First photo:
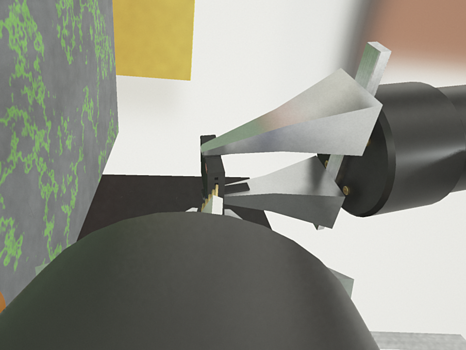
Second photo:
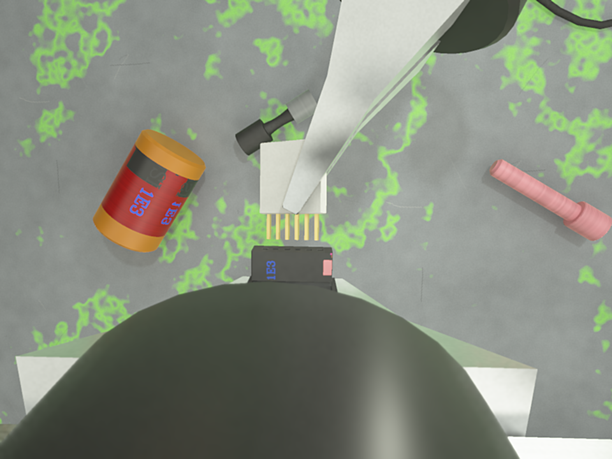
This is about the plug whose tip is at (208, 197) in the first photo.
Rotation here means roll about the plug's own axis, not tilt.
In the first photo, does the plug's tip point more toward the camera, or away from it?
away
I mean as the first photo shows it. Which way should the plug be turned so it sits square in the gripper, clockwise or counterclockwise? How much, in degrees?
counterclockwise, 25°
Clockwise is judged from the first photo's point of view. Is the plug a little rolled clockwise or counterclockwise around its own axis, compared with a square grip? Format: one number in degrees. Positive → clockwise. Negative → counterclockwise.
25
